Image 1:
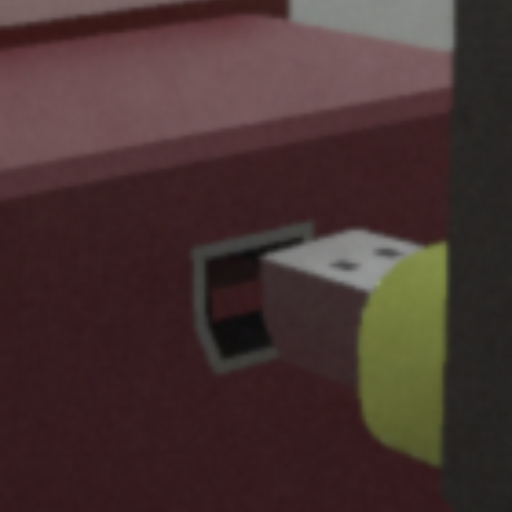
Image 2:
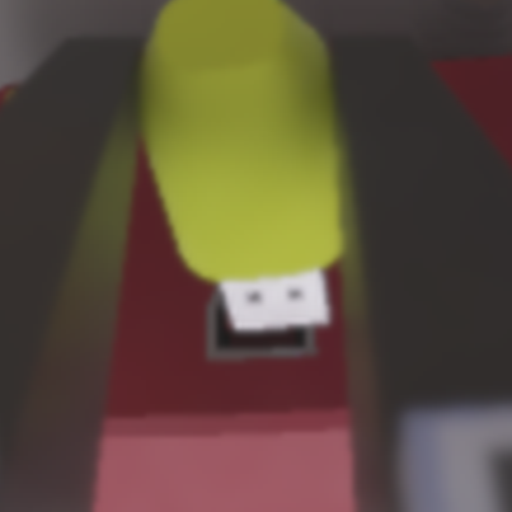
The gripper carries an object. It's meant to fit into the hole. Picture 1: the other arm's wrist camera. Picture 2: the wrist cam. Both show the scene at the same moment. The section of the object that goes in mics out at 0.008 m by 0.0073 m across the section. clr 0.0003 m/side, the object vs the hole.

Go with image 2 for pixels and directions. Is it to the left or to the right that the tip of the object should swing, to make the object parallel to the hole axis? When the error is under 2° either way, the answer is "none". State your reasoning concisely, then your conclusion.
Tip at (280, 291)
30 mm back along its center line: (232, 80)
If it were straight, that would be at (254, 72)
The difference has a component of 23.7 px to the left
At about 14.28 px/mm, that's 23.7 / 14.28 = 1.7 mm
Its rear end leans asin(1.7 / 30) = 3° that way, so its tip points to the right
Answer: Left

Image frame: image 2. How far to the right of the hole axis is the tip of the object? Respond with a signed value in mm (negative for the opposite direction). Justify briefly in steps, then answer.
Tip at (280, 291), hole at (260, 314)
Gap along the axis ≈ 9.6 mm
Pushed straight in, it lands at (285, 342)
Its miss has a component of 21.7 px to the right
Scale that way ≈ 10.48 px/mm
Offset = 21.7 / 10.48 = 2.1 mm
Answer: 2.1

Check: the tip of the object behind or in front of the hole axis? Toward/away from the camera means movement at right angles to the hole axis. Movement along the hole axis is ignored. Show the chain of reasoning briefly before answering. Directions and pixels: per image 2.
Image 2: tip at (280, 291), hole at (260, 314)
Image 1: tip at (309, 296), hole at (254, 299)
Let g be the gap along the axis, d the offset away from image 2's camera, and s the offset to the right in image 2
s ≈ 2.1 mm
In image 2 it looks 1.8 mm out along the axis: 0.5 g + 0.86 d - 0.01 s = 1.8
In image 1 it looks -1.6 mm across the axis (down is positive): 0.82 d + 0.58 s = -1.6
Solving: g = 9.6 mm, d = -3.4 mm
Answer: In front

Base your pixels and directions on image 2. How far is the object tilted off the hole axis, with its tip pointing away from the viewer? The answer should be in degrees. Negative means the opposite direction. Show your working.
If it were straight, the object would be seen about 31° from end-on
It's seen about 30° from end-on
Its rear end leans 31 - 30 = 1° toward the viewer, so its tip points away from the viewer
Answer: 1
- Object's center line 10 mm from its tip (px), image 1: (415, 331)
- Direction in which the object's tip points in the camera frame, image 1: [-0.58, -0.29, 0.76]
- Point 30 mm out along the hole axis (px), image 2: (233, 123)
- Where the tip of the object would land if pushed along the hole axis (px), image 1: (226, 262)
